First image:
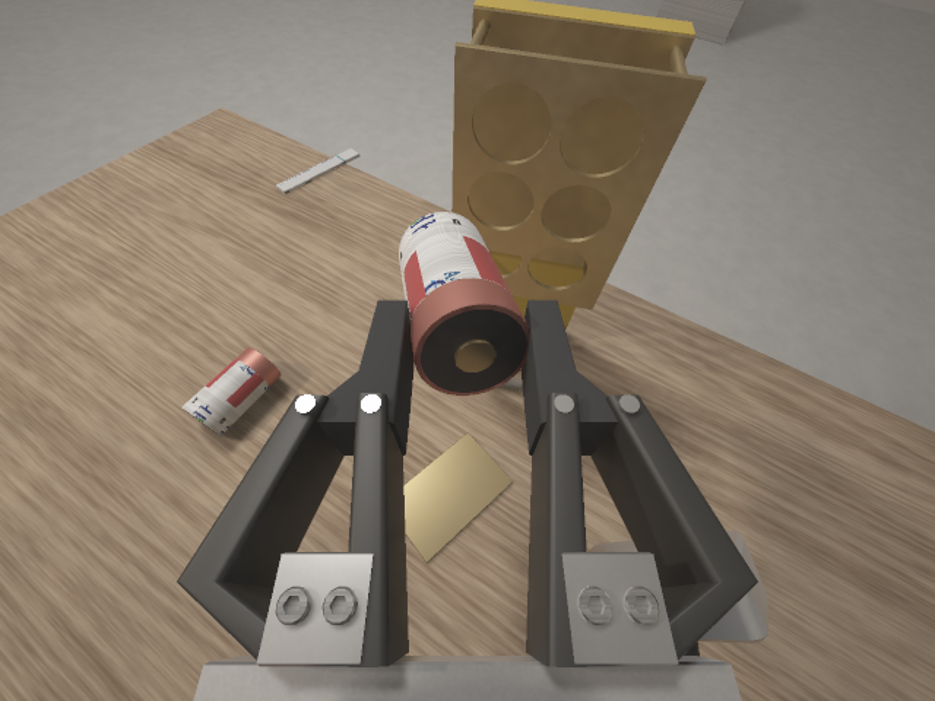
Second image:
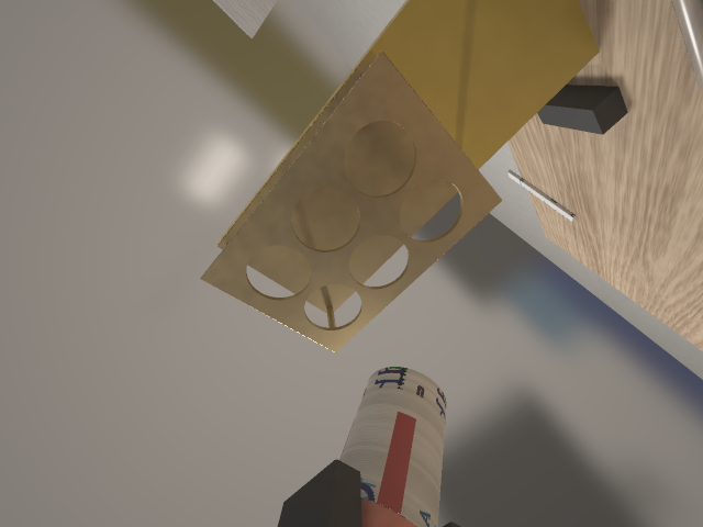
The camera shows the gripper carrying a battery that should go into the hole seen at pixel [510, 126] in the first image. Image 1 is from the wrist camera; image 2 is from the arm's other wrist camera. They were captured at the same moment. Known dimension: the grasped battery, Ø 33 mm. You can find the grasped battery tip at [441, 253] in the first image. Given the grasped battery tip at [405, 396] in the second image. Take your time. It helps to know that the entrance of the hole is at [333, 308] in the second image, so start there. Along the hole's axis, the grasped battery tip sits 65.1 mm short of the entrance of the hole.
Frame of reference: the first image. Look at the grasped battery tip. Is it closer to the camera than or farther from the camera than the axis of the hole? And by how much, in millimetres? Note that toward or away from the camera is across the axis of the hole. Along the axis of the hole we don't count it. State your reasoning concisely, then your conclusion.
The first image: tip at [441, 253], hole at [510, 126]
The second image: tip at [405, 396], hole at [333, 308]
Let g be the gap along the axis, d the offset away from the first image's camera, and s the offset to the right in the first image
s ≈ -12.6 mm
In the first image it looks 47.4 mm out along the axis: 0.46 g + 0.88 d + 0.06 s = 47.4
In the second image it looks 40.7 mm out along the axis: 0.62 g - 0.41 d - 0.67 s = 40.7
Solving: g = 65.6 mm, d = 20.5 mm
=> 20.5 mm farther

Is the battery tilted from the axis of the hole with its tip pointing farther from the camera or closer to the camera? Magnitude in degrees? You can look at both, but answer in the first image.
22° farther

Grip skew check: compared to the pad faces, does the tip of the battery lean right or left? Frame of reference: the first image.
left

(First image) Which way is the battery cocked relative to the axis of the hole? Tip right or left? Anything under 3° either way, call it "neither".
left
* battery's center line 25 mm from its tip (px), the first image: [452, 286]
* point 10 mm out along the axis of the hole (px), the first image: [507, 138]
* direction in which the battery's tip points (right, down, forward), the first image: [-0.20, -0.64, 0.74]
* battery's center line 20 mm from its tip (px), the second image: [395, 440]
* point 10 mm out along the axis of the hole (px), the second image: [335, 319]
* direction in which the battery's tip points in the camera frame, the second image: [0.33, -0.44, 0.84]
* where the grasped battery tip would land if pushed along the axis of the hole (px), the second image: [372, 302]
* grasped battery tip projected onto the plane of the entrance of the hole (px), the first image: [472, 159]

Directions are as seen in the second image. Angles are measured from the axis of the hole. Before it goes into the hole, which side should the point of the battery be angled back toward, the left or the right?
It should be angled back toward the left.

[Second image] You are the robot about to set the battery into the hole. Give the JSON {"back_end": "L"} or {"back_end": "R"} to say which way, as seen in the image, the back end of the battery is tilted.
{"back_end": "L"}
